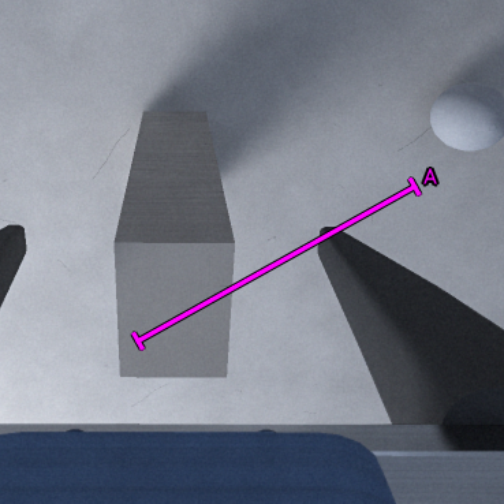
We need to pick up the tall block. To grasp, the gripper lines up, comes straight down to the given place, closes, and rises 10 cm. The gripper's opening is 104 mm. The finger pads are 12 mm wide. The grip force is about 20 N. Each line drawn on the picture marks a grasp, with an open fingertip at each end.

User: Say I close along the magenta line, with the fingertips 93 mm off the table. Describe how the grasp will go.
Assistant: A finger catches its edge, and pushes it aside.
